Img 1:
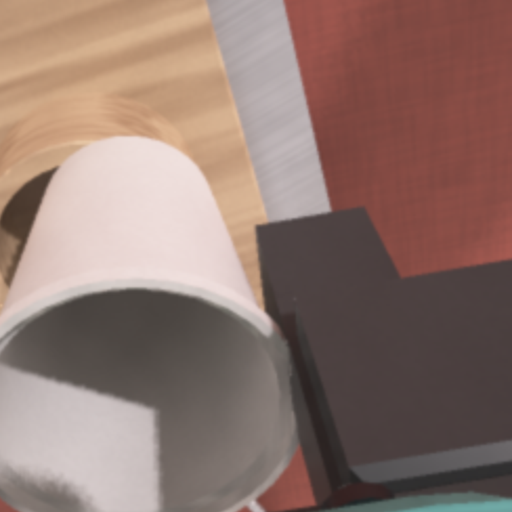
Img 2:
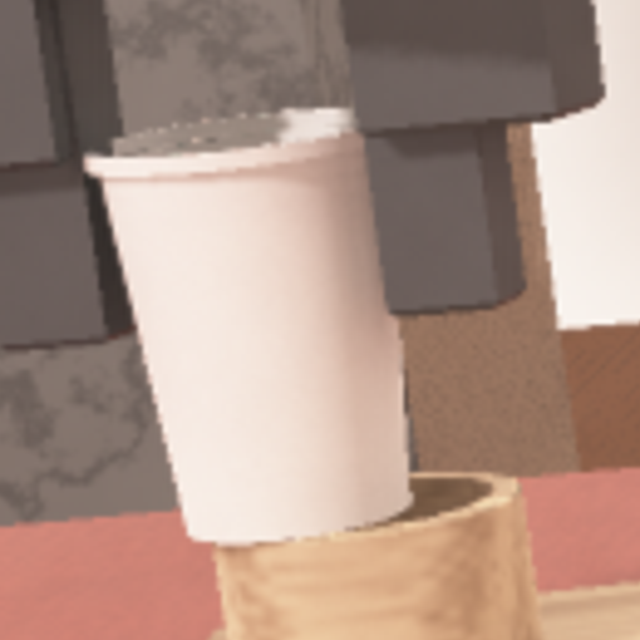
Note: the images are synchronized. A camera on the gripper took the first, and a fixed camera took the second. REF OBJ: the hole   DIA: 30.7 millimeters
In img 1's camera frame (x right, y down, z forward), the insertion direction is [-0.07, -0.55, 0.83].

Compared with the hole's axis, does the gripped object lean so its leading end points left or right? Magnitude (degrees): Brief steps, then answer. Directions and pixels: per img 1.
Leading end at [129, 216]
30 mm back along its center line: [132, 333]
If it were straight, that would be at [132, 333]
The difference has a component of 0.8 px left
At about 8.25 px/mm, that's 0.8 / 8.25 = 0.1 mm
Its tail end leans asin(0.1 / 30) = 0° that way
Final answer: 0°
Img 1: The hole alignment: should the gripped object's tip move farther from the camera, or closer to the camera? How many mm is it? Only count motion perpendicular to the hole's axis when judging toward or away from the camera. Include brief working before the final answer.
Img 1: leading end at [129, 216], hole at [93, 251]
Img 2: leading end at [299, 517], hole at [366, 505]
Let g be the gap along the axis, d the offset away from img 1's camera, and s the offset to the right in img 1
s ≈ 5.4 mm
In img 1 it looks -5.6 mm out along the axis: 0.51 g + 0.86 d - 0.04 s = -5.6
In img 2 it looks -0.3 mm out along the axis: 0.98 g + 0.16 d + 0.09 s = -0.3
Solving: g = 0.2 mm, d = -6.4 mm
Final answer: 6.4 mm farther
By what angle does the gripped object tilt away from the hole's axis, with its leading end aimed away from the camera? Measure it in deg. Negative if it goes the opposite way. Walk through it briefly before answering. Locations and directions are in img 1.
If it were straight, the gripped object would be seen about 28° from end-on
It's seen about 28° from end-on
Its tail end leans 28 - 28 = 0°
Final answer: 0
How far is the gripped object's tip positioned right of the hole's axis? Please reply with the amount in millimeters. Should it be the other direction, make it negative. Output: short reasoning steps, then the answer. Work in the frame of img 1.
Leading end at [129, 216], hole at [93, 251]
Gap along the axis ≈ 0.2 mm
Pushed straight in, it lands at [129, 216]
Its miss has a component of 35.1 px right
Scale that way ≈ 6.46 px/mm
Offset = 35.1 / 6.46 = 5.4 mm
Final answer: 5.4
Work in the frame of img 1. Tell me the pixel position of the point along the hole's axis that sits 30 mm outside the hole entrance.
[88, 373]
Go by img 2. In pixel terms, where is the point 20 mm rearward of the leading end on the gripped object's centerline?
[274, 352]
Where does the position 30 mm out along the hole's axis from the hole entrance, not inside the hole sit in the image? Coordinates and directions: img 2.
[328, 258]
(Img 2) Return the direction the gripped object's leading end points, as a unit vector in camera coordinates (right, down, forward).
[0.10, 0.97, 0.24]
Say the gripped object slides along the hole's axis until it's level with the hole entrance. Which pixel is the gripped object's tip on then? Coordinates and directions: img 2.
[300, 519]
